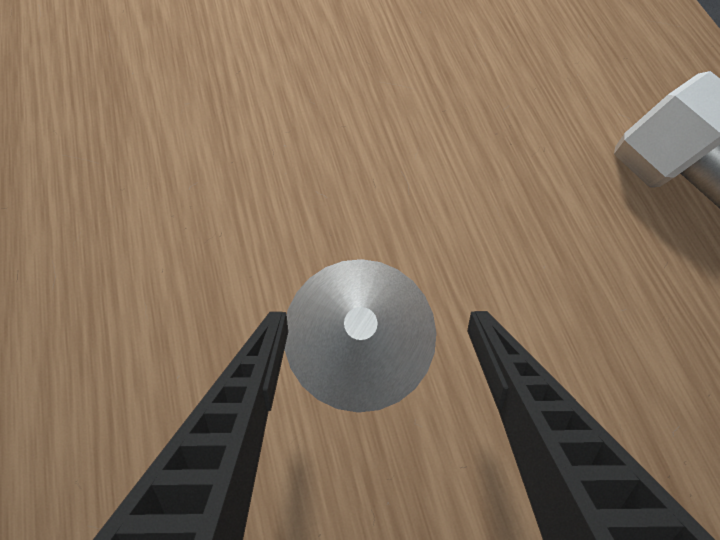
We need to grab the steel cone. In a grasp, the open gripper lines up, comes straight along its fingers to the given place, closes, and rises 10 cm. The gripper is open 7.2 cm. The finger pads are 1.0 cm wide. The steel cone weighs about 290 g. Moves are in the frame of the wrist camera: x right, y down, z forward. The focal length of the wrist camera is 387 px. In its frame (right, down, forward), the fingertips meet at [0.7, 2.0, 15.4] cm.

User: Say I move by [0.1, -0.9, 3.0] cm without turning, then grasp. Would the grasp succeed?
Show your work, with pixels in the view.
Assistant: Open fingertips: [300, 293] and [452, 292]
Their height above the table: 1.5 cm
Way in: clear.
The fingers overlap it by 1.4 cm from their tips.
They meet a corner or a slope.
That's too steep for friction to hold.
Answer: No

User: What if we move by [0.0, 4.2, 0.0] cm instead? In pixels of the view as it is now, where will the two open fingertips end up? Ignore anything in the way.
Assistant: [287, 427] and [468, 426]

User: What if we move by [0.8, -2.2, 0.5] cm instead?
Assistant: [308, 265] and [483, 265]
